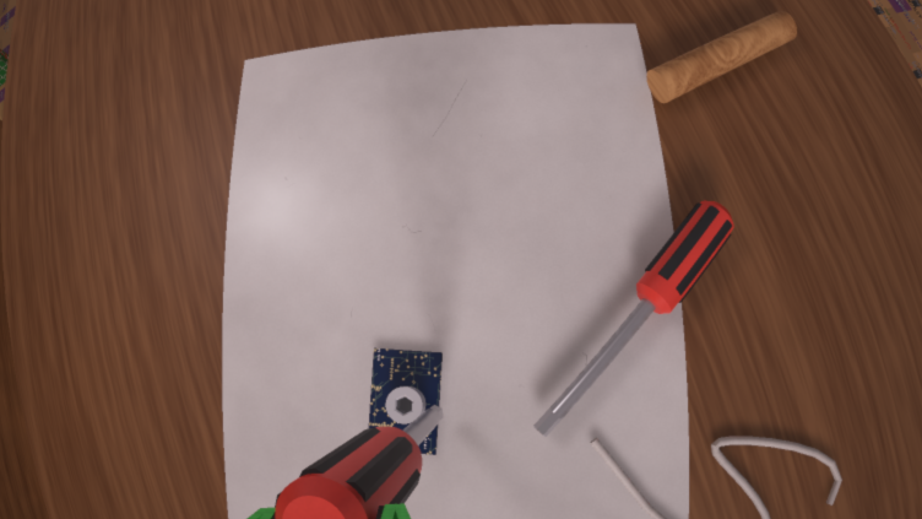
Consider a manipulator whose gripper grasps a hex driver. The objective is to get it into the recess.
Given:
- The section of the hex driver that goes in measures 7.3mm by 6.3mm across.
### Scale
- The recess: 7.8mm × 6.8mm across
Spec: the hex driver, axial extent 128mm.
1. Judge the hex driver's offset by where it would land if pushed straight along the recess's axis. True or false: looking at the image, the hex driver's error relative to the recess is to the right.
True
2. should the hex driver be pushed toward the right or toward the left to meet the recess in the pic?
toward the left
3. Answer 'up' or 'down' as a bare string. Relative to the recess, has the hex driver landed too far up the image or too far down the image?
down
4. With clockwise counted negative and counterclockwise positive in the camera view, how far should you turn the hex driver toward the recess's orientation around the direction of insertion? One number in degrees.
-10°
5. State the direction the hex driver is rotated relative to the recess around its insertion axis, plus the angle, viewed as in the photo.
counterclockwise, 10°
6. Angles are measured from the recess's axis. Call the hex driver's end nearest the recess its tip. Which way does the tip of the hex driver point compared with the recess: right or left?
Right
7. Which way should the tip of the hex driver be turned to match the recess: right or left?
Left
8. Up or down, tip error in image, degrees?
Up 6°
